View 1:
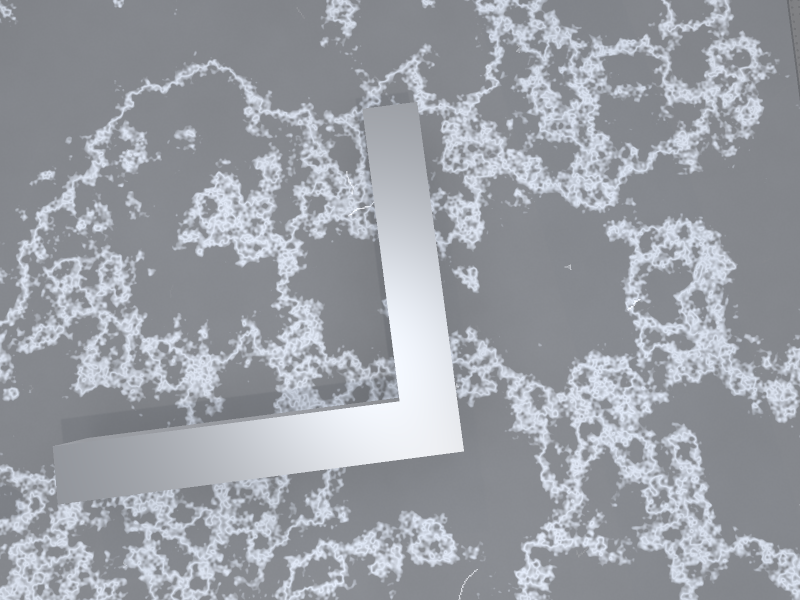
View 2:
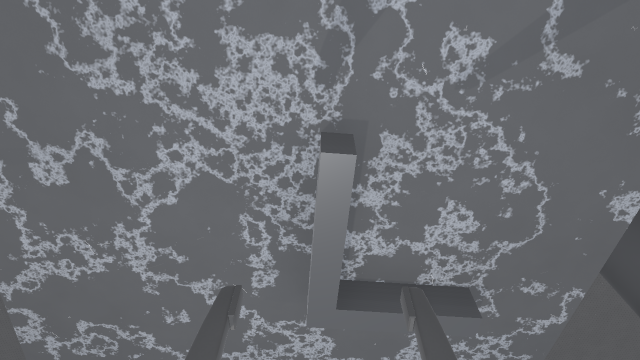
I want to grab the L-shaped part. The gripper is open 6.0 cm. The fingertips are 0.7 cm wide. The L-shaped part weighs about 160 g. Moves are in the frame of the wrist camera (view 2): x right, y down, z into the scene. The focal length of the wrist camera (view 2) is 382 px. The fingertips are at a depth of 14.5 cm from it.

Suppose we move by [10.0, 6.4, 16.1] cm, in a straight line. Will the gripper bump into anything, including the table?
Yes

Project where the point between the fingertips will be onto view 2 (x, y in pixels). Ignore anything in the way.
[445, 312]

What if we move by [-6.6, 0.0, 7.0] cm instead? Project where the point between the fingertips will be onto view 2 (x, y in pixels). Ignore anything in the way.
[204, 255]

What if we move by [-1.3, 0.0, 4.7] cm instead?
[295, 264]

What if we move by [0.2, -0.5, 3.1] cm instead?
[324, 261]

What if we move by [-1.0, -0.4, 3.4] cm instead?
[299, 261]
